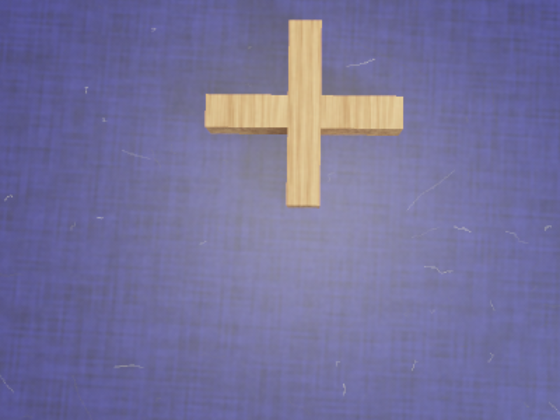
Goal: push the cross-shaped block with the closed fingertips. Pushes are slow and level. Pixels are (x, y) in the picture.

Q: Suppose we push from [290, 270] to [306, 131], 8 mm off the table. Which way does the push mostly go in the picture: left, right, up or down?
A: up

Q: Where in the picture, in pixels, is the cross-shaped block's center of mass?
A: [304, 115]

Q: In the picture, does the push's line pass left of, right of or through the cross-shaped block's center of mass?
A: Through it

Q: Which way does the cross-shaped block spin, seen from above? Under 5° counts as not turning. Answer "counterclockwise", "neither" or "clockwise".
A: neither
